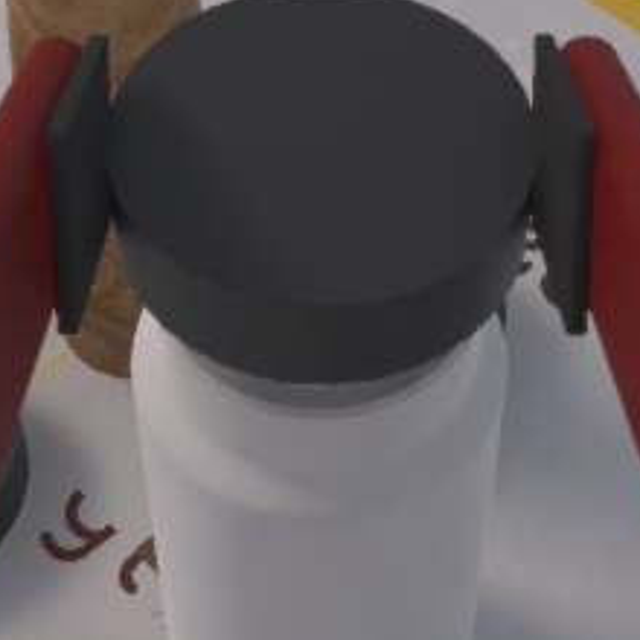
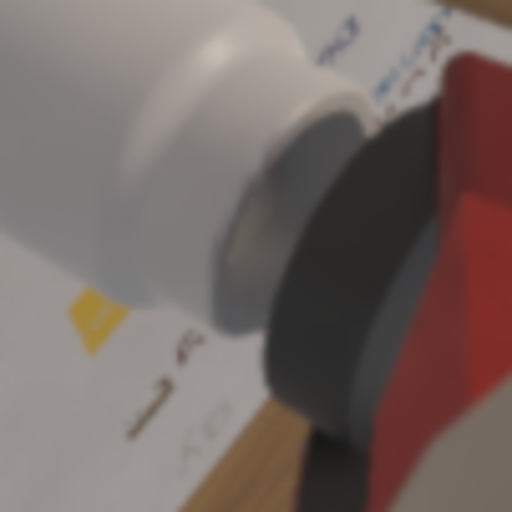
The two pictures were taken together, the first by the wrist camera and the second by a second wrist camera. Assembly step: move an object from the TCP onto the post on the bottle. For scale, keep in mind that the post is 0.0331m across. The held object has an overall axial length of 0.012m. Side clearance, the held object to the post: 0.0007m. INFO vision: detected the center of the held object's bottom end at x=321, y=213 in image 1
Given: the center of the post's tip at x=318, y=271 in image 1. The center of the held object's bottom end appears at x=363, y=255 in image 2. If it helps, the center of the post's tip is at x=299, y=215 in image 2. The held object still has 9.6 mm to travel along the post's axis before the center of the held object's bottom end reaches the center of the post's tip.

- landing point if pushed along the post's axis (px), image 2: x=296, y=218
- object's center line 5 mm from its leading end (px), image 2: x=399, y=275
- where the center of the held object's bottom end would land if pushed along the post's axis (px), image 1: x=321, y=275
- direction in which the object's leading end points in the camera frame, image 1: [0.01, 0.72, 0.69]
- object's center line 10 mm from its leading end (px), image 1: x=321, y=142
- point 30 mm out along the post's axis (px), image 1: x=318, y=58

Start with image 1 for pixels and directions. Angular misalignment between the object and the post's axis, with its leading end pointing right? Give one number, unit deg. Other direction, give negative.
0
